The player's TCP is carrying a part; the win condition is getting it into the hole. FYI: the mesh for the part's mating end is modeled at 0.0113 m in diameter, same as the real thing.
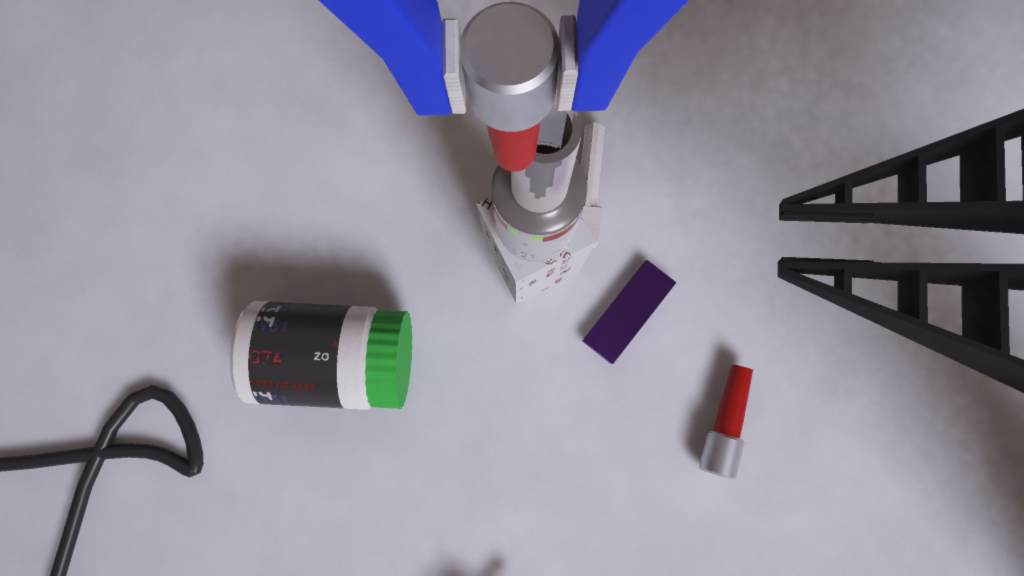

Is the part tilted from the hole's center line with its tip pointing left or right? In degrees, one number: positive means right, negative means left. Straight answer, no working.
1

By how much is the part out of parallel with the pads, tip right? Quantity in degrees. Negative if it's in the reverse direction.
1

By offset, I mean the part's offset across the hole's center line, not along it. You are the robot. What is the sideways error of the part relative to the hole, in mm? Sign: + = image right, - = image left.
-6.5 mm

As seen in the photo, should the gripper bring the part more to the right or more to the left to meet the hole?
It should bring it more to the right.

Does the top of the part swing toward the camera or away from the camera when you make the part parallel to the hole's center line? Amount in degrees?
Toward, 2°

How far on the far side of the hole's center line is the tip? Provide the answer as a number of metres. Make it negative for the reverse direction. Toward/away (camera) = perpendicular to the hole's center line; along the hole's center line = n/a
-0.0063
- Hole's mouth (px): [545, 128]
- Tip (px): [514, 151]
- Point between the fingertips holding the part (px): [510, 86]
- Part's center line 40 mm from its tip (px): [510, 65]
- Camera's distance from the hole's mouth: 16.6 cm
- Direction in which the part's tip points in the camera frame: [0.02, 0.17, 0.98]
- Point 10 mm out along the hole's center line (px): [547, 111]
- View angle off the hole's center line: 20°
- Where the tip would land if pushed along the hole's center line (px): [514, 153]
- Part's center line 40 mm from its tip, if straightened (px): [513, 75]
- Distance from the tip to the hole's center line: 0.0091 m
